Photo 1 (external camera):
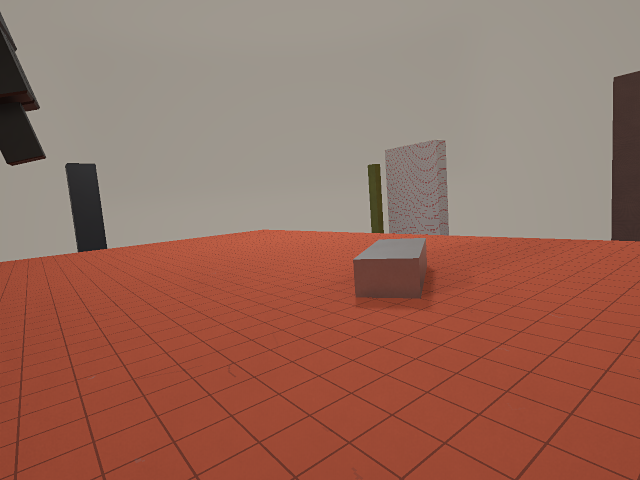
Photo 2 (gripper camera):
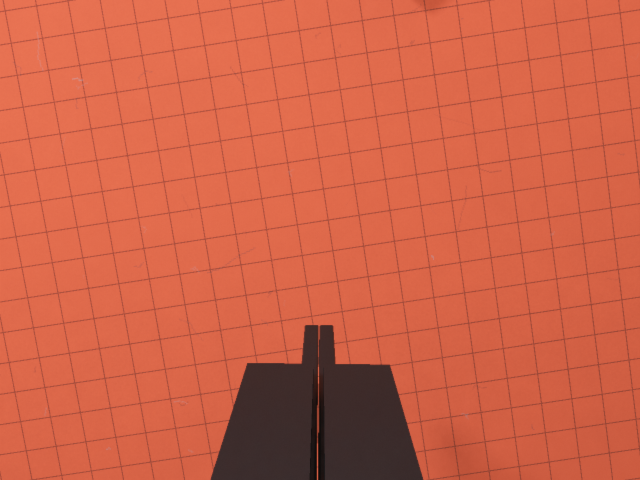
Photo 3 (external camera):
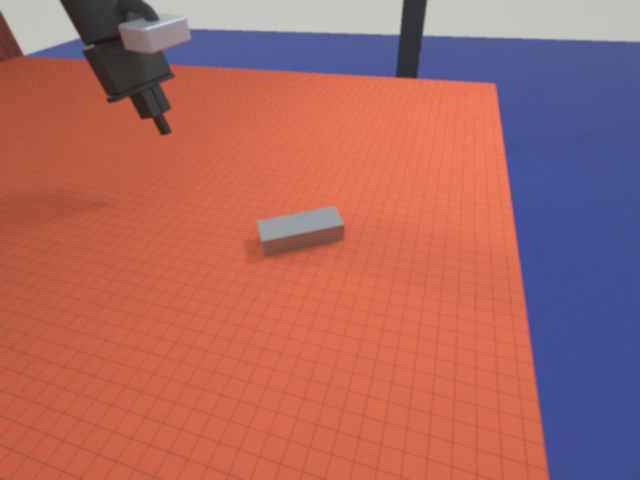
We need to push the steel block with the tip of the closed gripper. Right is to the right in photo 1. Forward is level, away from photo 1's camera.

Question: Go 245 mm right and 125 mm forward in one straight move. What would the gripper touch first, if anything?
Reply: Nothing
